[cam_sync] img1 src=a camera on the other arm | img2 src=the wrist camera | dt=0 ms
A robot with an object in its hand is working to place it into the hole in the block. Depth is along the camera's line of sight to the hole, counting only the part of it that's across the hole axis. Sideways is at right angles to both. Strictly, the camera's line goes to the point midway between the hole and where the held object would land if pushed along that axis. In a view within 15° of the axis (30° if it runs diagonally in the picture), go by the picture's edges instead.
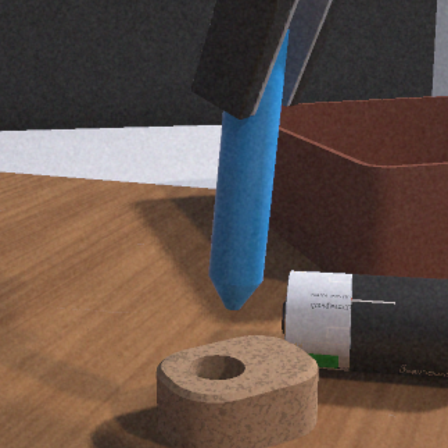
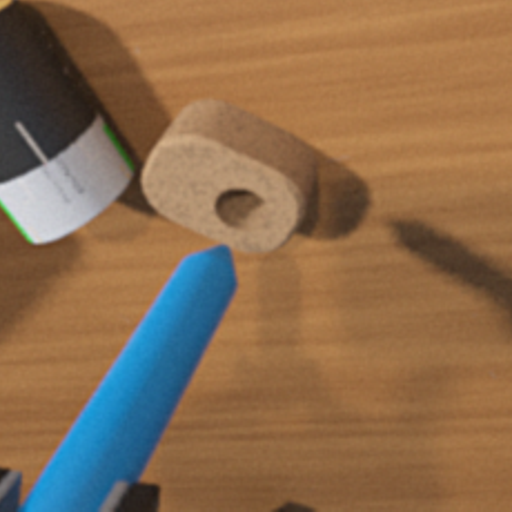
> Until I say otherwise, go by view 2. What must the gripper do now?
Swing the object's back end 5 degrees to the right, pivoting on its tip. Move the object 6.4 mm away from the viewer. Then push it straight in.
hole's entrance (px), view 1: (217, 367)
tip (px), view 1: (232, 307)
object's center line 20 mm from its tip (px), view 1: (240, 221)
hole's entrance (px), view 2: (241, 210)
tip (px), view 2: (224, 250)
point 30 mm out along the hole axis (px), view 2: (189, 328)
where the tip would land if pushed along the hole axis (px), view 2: (250, 191)
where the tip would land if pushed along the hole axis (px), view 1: (232, 377)
